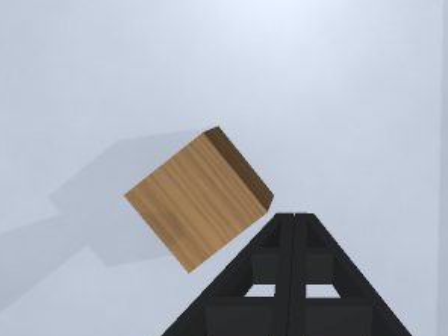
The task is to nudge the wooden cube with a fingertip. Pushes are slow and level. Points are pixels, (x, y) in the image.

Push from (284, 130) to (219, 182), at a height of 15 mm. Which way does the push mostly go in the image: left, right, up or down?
left

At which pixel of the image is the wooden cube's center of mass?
(204, 195)

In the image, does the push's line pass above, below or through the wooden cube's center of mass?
Through it

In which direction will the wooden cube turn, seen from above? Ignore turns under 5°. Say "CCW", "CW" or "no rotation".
no rotation
